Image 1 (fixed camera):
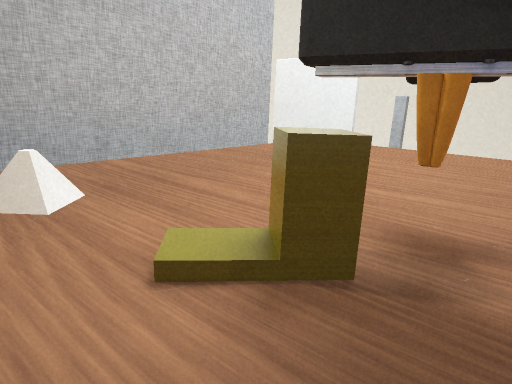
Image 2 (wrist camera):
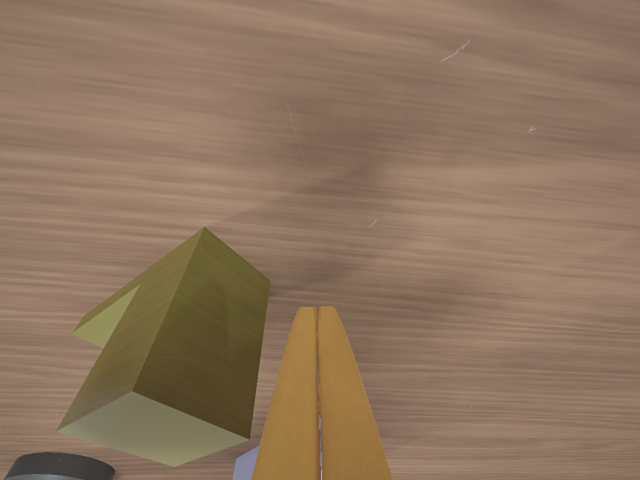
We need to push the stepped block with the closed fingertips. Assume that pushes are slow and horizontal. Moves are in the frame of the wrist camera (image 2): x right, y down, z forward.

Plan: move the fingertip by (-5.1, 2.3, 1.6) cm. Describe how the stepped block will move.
It slides, and turns counterclockwise by about 10° (seen from above).

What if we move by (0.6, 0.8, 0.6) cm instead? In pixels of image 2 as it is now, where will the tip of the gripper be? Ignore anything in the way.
(335, 333)
